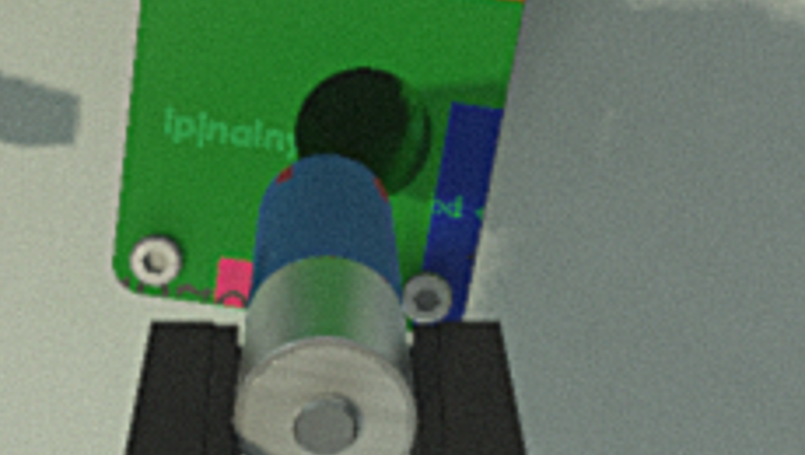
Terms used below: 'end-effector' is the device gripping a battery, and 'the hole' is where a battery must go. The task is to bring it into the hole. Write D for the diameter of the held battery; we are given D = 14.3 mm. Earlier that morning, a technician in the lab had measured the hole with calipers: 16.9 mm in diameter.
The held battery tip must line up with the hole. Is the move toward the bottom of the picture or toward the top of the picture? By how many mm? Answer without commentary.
up, 2.7 mm
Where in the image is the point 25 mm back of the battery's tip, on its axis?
(325, 304)
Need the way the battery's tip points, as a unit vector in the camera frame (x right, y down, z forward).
[0.00, -0.36, 0.93]
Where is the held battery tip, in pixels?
(325, 218)
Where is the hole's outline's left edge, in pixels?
(293, 135)
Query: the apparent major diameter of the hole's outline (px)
139 px
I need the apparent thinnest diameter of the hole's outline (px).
134 px
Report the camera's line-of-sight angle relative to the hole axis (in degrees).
14°
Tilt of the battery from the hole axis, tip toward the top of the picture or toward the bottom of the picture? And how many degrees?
up, 1°
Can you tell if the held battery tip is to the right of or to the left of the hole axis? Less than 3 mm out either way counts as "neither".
left
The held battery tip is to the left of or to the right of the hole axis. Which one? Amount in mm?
left, 4.6 mm
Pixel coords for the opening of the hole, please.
(363, 135)
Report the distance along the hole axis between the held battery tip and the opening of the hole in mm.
Hard to tell when looking along the axis: roughly 13 to 33 mm. A look from the side would settle it.
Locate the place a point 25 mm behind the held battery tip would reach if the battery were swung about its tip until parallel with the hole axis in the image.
(325, 299)
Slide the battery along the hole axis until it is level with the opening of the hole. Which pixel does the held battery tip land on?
(325, 156)
